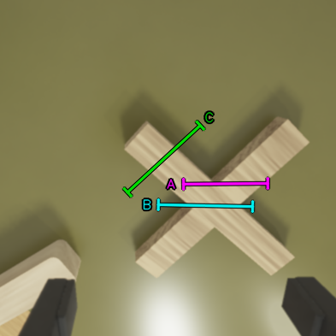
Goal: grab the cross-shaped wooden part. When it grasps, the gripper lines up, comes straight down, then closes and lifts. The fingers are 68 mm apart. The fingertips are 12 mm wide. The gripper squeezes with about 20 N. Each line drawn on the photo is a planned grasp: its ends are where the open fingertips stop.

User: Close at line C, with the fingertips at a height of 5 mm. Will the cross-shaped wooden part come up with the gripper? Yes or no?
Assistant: Yes
